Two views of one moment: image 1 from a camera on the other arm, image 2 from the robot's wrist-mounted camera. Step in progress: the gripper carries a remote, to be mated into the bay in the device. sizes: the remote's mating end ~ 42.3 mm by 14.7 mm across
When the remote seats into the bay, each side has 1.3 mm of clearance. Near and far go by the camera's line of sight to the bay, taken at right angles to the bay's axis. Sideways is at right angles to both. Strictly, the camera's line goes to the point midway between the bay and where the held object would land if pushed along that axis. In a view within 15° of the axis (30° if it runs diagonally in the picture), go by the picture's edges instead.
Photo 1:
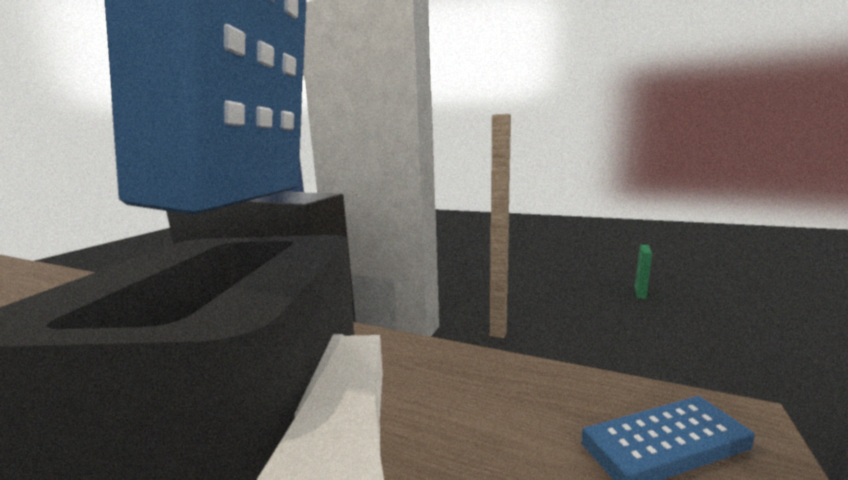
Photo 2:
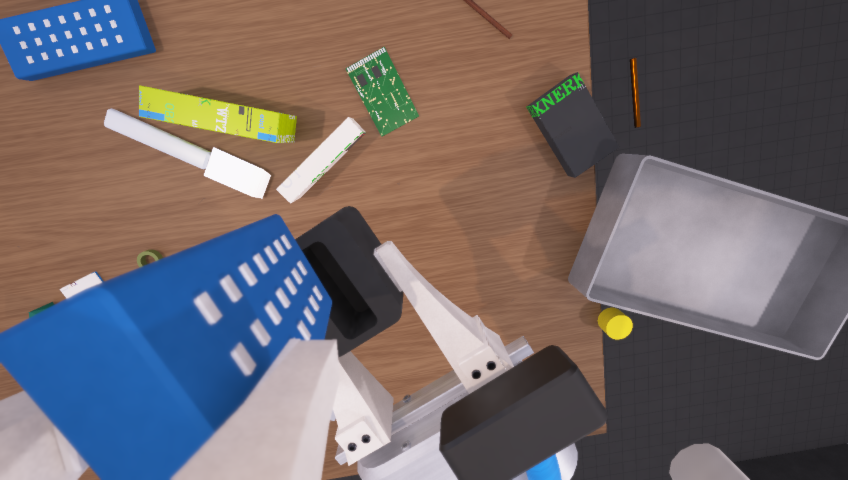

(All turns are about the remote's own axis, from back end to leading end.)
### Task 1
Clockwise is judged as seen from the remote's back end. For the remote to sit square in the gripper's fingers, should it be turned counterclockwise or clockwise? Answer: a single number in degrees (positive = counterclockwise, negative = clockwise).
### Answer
-26
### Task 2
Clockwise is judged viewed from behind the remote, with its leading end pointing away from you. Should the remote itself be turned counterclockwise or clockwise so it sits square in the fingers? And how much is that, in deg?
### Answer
26° clockwise
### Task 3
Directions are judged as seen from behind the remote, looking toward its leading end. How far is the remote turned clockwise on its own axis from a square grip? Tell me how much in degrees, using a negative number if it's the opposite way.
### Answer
-26
